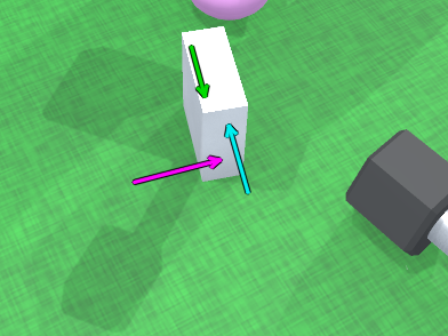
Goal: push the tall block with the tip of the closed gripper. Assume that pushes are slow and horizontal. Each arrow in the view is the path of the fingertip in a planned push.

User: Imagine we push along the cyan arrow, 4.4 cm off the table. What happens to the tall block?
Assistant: It slides along with almost no turn.
